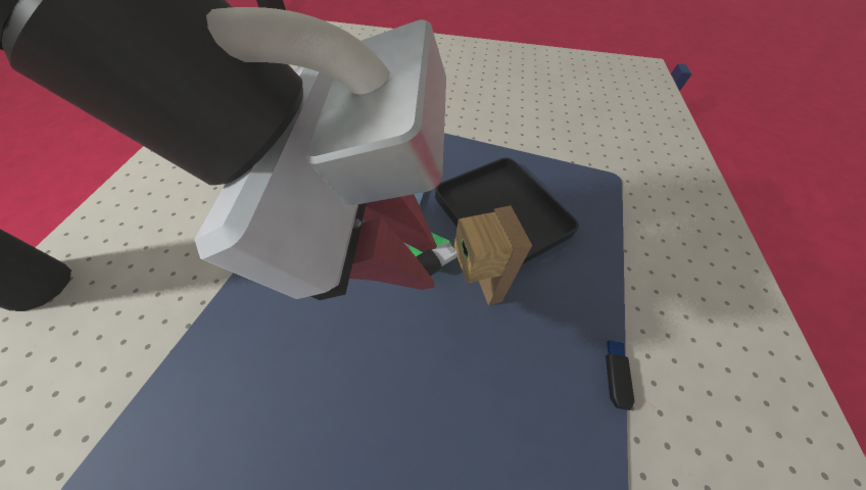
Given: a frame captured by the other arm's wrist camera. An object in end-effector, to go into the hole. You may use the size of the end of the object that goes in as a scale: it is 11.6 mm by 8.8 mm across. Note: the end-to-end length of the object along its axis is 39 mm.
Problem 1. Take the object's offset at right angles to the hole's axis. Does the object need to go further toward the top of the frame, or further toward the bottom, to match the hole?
Further toward the bottom

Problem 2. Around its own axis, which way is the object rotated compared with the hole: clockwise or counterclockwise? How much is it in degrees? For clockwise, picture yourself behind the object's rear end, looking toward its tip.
Hard to tell from this view: probably between 10 degrees clockwise and 20 degrees counterclockwise. I'd look again from closer, or from another side.

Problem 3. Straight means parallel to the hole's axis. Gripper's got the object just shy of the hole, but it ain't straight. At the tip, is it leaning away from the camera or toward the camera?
Away

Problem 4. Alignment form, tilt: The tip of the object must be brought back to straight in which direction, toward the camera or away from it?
The tip must be brought back 10° toward the camera.

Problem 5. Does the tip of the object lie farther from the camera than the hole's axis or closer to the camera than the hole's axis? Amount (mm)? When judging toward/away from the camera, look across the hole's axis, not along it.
Unclear from this view: somewhere between 3 mm closer and 8 mm farther. I'd look again from closer, or from another side.
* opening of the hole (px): (464, 248)
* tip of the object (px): (452, 249)
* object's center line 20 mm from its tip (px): (429, 262)
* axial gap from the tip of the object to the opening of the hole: 9 mm
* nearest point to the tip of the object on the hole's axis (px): (452, 251)
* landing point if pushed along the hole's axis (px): (464, 246)
